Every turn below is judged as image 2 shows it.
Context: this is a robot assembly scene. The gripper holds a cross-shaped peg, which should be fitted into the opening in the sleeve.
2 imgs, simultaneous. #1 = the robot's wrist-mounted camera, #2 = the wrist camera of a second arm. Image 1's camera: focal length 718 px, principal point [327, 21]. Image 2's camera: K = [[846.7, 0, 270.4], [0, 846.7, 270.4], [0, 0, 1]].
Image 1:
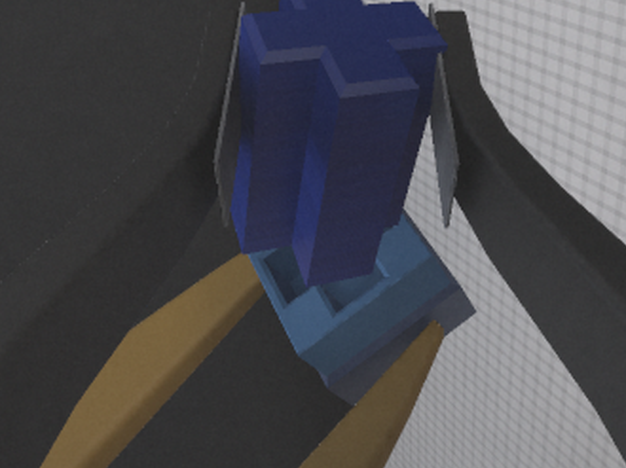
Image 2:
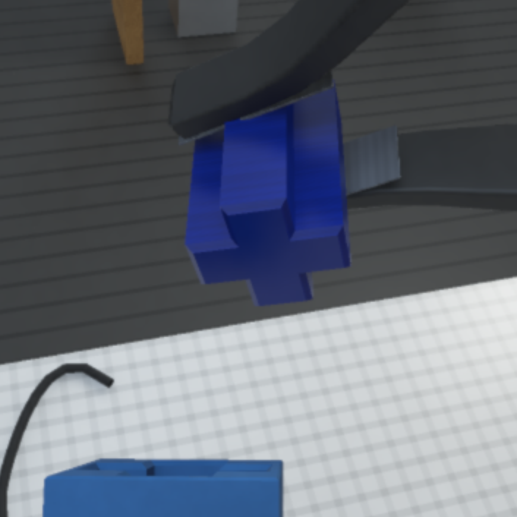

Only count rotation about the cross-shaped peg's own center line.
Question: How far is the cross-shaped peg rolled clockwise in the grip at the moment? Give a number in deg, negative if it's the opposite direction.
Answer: 19
